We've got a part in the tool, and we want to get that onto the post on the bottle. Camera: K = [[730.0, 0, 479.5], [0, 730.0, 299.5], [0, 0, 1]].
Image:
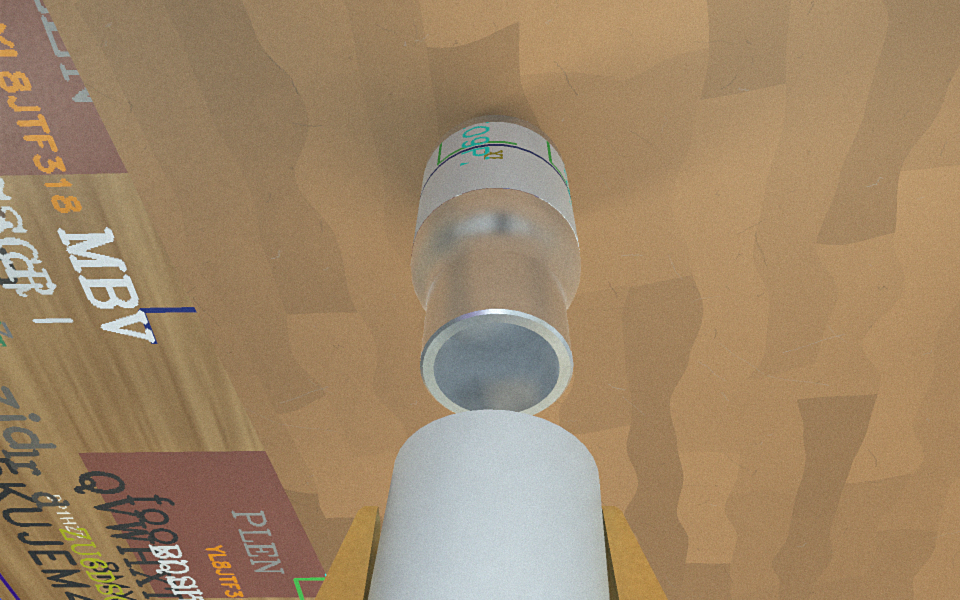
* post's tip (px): [496, 371]
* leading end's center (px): [495, 480]
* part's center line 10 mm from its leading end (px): [492, 540]
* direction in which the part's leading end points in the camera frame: [0.06, -0.60, 0.80]
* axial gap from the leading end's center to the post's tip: 23.4 mm
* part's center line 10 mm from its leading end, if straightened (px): [496, 540]
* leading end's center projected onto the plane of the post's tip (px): [495, 369]

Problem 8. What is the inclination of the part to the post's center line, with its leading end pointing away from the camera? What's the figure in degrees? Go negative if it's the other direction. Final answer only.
+0.5

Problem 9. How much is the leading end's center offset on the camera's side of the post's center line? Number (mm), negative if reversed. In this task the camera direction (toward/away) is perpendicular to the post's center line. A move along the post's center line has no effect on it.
+0.4

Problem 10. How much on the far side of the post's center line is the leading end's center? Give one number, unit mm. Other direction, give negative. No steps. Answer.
-0.4

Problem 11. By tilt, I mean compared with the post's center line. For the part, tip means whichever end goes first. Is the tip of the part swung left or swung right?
It's swung right.
